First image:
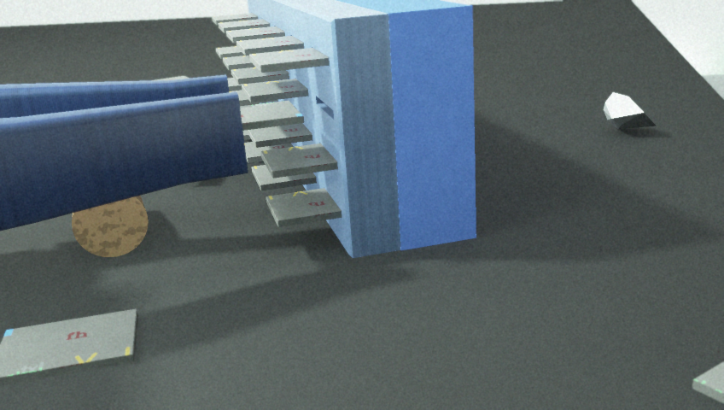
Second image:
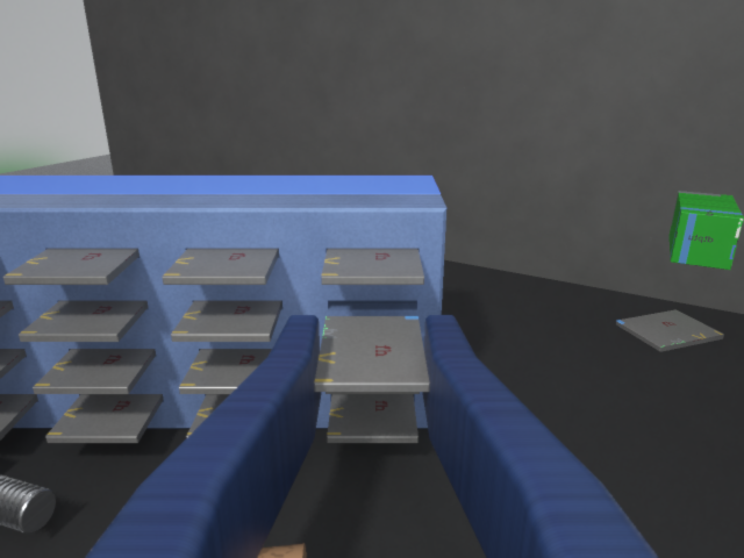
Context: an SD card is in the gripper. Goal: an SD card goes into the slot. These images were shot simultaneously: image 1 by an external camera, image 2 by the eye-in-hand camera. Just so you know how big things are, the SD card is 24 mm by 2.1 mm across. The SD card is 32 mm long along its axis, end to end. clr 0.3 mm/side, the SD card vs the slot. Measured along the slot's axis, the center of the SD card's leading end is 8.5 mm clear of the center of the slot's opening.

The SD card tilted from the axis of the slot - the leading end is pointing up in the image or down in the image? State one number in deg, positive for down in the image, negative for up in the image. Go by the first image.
0
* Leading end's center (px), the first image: (296, 111)
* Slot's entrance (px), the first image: (324, 107)
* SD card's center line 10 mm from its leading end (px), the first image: (263, 115)
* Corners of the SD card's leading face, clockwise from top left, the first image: (289, 100), (303, 115), (304, 122), (289, 107)
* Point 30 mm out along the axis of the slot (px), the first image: (223, 119)
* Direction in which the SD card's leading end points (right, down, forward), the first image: [0.96, -0.15, 0.22]
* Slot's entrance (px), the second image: (372, 305)
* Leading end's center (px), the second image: (371, 319)
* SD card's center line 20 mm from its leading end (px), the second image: (371, 358)
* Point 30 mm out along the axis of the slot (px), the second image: (372, 361)
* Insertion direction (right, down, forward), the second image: [0.00, -0.38, 0.93]
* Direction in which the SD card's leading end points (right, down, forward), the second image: [0.00, -0.38, 0.93]
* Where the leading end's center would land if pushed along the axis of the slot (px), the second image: (371, 305)
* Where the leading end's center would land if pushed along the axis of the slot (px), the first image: (324, 107)
